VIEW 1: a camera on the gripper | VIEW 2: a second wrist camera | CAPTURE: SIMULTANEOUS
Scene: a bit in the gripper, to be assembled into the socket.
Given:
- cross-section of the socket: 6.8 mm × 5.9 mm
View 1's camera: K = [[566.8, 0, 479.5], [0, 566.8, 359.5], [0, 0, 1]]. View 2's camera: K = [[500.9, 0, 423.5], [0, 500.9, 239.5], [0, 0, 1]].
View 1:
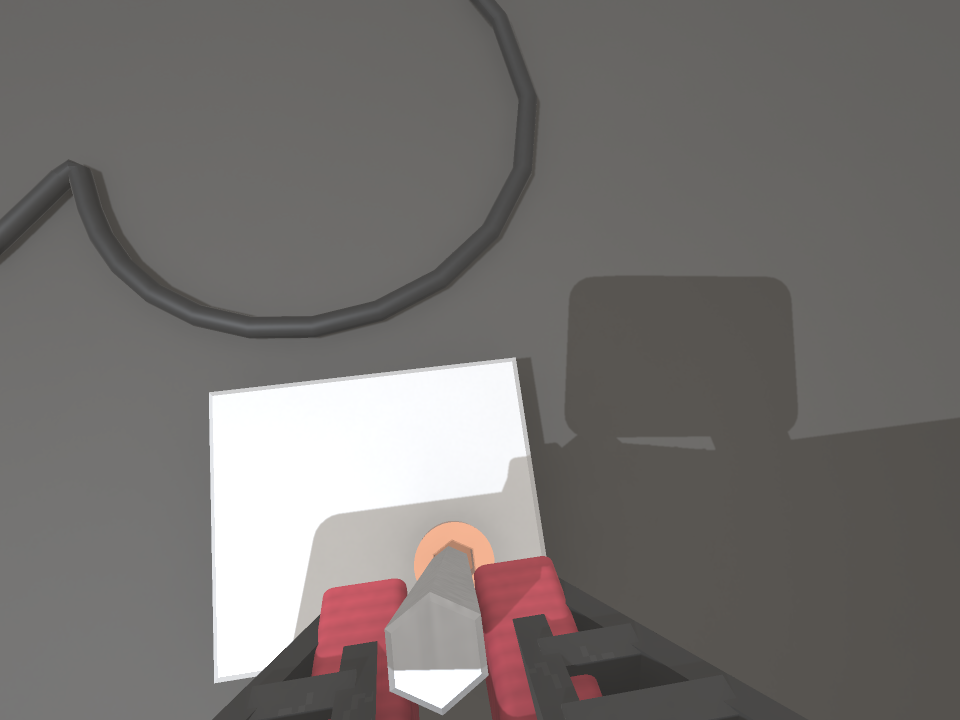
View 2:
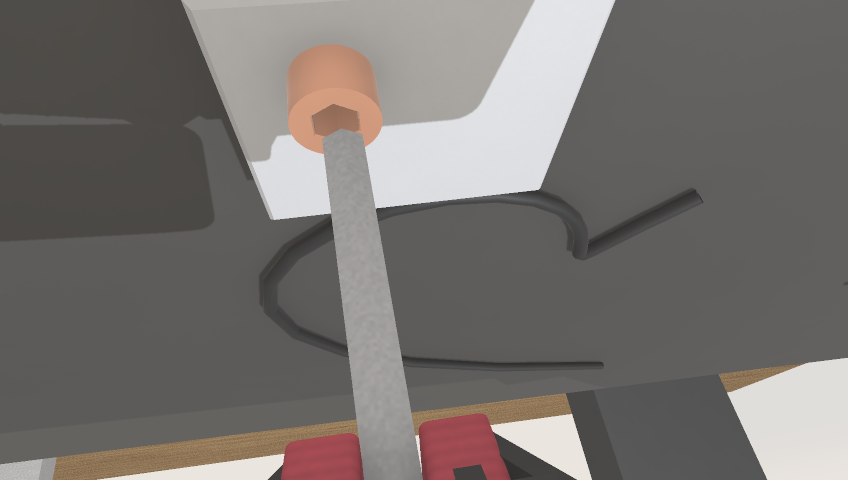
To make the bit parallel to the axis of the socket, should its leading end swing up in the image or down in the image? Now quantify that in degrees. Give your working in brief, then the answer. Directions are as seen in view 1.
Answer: Leading end at [450, 566]
50 mm back along its center line: [439, 629]
If it were straight, that would be at [464, 648]
The difference has a component of 18.4 px up in the image
At about 17.35 px/mm, that's 18.4 / 17.35 = 1.1 mm
Its tail end leans asin(1.1 / 50) = 1° that way, so its leading end points down in the image
So: 1 deg up
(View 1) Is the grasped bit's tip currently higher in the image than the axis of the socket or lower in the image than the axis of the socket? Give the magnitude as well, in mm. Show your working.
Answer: Leading end at [450, 566], socket at [454, 563]
Gap along the axis ≈ 3.3 mm
Pushed straight in, it lands at [450, 564]
Its miss has a component of 0.6 px down in the image
Scale that way ≈ 6.89 px/mm
Offset = 0.6 / 6.89 = 0.1 mm
So: 0.1 mm lower
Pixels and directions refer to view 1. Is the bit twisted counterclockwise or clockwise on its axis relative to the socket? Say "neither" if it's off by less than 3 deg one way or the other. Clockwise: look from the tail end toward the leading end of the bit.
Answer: neither
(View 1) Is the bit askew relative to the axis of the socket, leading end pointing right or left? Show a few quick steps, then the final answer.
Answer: Leading end at [450, 566]
50 mm back along its center line: [439, 629]
If it were straight, that would be at [464, 648]
The difference has a component of 25.0 px left
At about 15.91 px/mm, that's 25.0 / 15.91 = 1.6 mm
Its tail end leans asin(1.6 / 50) = 2° that way, so its leading end points right
So: Right
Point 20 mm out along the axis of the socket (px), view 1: [458, 580]
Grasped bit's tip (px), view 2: [343, 142]
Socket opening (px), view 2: [336, 124]
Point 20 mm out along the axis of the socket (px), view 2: [349, 254]
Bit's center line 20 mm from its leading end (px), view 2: [363, 280]
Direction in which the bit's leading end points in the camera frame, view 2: [-0.19, -0.86, 0.47]
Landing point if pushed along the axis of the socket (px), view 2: [341, 123]
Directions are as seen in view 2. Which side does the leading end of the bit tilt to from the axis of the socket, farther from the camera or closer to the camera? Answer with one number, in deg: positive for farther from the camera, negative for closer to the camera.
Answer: -1
